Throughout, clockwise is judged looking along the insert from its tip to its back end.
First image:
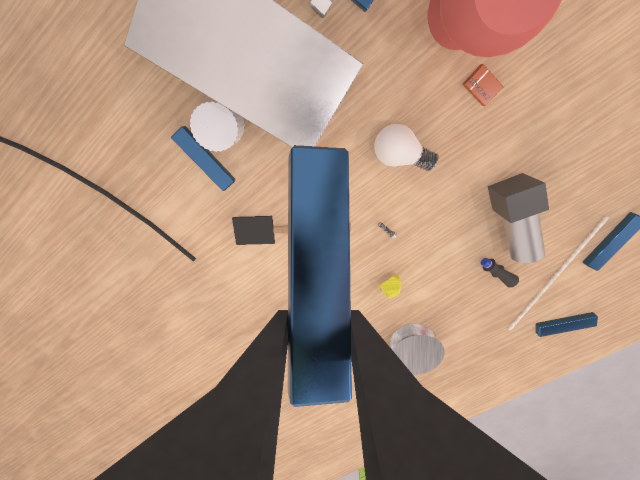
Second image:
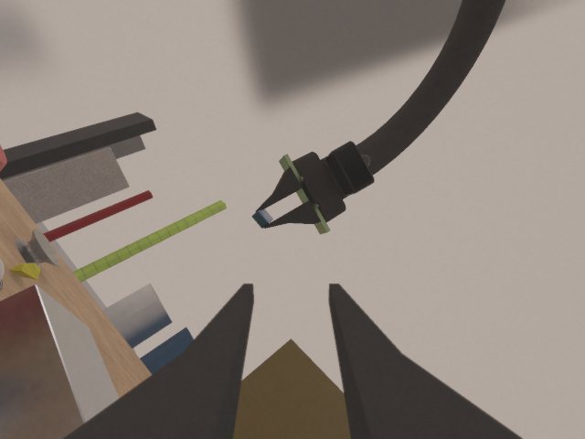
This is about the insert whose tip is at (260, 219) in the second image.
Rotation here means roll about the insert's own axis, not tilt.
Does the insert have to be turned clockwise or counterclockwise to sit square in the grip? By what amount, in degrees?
11° clockwise
